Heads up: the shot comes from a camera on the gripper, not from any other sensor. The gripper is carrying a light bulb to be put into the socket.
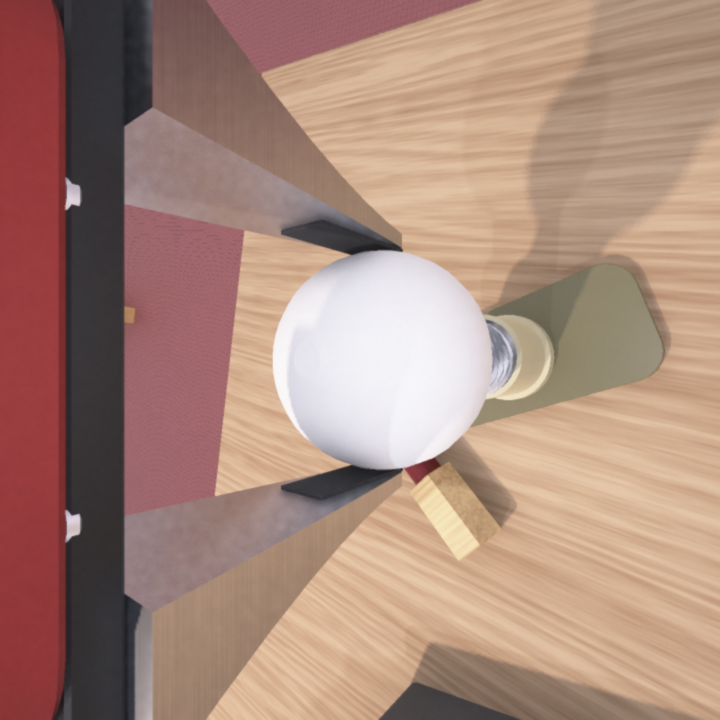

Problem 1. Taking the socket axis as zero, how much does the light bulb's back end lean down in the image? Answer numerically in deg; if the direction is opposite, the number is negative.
0

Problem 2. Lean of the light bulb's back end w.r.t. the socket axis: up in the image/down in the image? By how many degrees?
0 degrees

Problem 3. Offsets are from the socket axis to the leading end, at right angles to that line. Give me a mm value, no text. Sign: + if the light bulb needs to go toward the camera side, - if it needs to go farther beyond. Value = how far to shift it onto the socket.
-2.4

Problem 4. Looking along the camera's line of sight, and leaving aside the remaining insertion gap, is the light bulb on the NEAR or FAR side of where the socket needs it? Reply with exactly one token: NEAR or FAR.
NEAR

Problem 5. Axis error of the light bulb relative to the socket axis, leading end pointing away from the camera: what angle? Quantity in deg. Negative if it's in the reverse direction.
0

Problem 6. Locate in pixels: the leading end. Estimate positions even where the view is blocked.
(477, 360)

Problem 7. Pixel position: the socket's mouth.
(479, 356)

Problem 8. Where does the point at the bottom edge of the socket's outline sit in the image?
(478, 394)

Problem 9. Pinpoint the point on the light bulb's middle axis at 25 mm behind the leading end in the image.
(443, 360)

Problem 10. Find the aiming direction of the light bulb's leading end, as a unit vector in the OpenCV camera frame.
[0.61, 0.00, 0.79]

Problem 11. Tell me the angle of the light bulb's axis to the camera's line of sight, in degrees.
23

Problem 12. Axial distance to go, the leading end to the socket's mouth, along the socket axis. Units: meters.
0.0069 m

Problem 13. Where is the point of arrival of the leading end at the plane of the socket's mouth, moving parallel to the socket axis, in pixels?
(485, 360)

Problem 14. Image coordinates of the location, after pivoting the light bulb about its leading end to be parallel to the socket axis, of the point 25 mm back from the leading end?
(443, 359)

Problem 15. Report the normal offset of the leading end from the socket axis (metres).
0.0026
